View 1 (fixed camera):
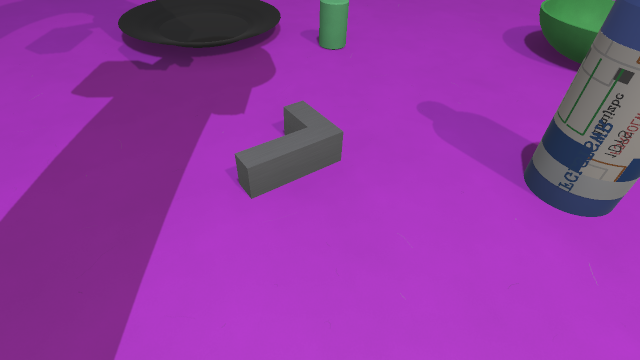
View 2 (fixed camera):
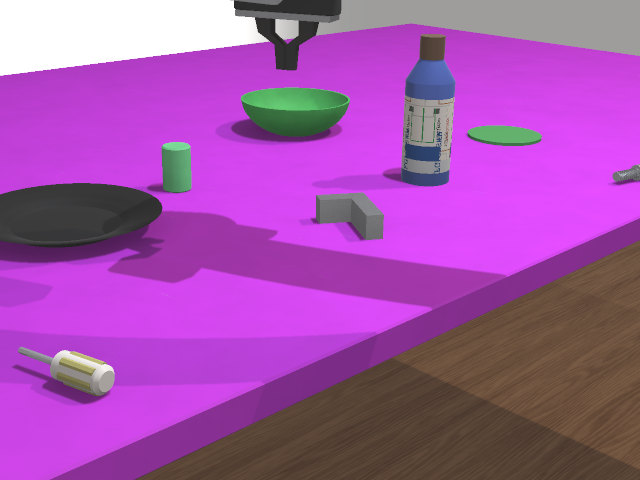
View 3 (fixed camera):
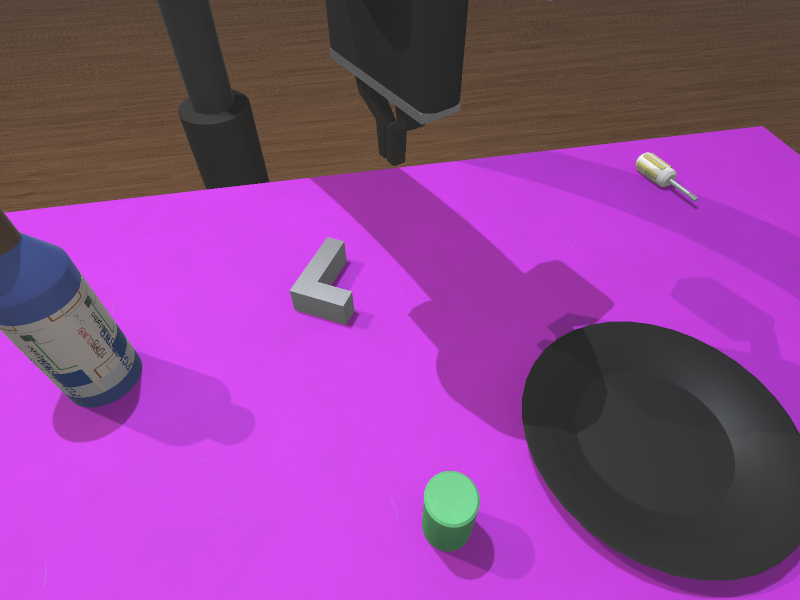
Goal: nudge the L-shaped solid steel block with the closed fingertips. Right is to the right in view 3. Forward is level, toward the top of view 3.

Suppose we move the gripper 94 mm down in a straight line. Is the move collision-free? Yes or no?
Yes
